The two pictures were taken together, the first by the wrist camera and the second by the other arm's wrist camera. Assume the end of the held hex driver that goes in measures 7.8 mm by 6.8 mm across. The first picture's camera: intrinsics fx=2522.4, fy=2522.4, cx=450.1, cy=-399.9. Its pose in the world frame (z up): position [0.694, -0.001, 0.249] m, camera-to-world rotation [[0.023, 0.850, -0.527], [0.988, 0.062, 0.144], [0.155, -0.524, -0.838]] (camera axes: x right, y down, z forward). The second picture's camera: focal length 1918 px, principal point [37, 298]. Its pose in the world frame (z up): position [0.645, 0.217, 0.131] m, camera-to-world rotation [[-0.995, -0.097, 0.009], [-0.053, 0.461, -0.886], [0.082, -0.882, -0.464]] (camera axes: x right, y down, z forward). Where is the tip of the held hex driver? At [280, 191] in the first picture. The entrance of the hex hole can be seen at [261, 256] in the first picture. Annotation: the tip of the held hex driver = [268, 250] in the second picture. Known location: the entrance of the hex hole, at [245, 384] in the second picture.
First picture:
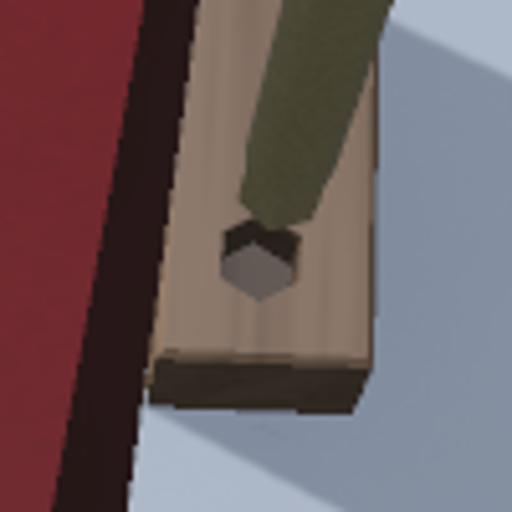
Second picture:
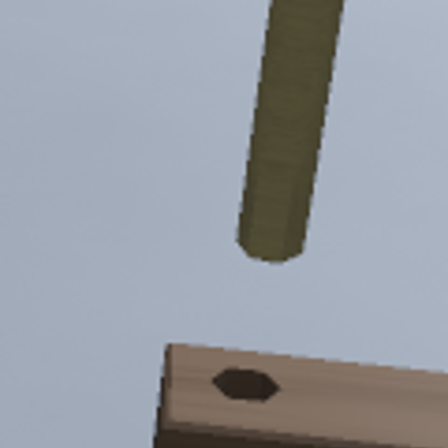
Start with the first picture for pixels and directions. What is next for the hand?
Twist the held hex driver 12 degrees counterclockwise, as seen from its tail end. Then slide it straight in.
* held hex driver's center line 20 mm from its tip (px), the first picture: [304, 109]
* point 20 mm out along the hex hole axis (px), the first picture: [282, 185]
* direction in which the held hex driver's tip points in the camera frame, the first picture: [-0.16, 0.52, 0.84]
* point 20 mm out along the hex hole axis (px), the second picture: [268, 233]
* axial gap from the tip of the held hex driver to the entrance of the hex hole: 18 mm
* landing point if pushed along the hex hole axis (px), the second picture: [248, 385]
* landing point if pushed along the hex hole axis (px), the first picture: [261, 253]

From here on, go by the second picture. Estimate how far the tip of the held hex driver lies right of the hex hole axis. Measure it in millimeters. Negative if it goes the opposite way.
0
